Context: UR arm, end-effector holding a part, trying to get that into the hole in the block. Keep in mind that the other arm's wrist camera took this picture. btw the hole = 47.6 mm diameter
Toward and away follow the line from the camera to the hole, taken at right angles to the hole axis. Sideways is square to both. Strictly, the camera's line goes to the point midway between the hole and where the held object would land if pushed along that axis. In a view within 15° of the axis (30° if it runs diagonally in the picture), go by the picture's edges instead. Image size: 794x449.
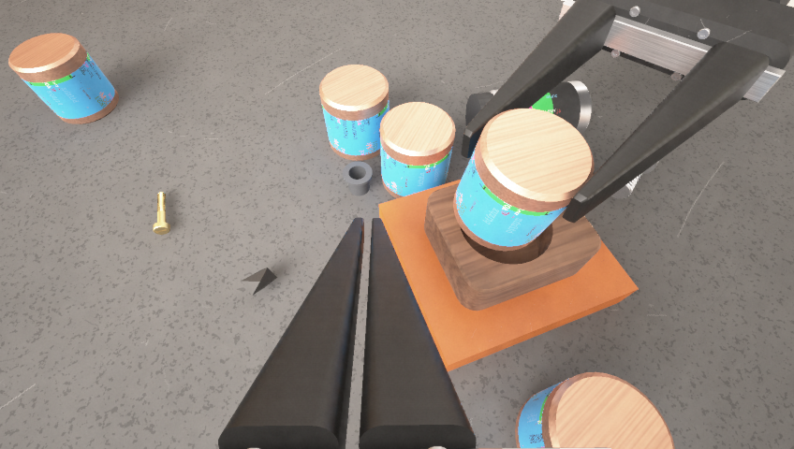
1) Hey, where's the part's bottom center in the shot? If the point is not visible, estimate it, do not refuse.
(496, 211)
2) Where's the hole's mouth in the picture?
(505, 222)
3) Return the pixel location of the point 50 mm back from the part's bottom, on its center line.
(538, 149)
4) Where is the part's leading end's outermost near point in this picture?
(481, 243)
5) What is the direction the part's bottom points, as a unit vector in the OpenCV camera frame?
[-0.08, 0.46, 0.88]
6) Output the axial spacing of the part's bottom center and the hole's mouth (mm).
4.2 mm
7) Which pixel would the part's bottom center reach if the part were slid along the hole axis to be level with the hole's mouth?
(494, 215)
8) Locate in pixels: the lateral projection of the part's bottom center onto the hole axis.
(507, 217)
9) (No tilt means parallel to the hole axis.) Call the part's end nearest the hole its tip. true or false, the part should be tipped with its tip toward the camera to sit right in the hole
true
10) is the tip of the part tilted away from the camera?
yes
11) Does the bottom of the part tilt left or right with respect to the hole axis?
left
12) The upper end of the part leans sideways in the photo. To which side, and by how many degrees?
Right, 6.5°
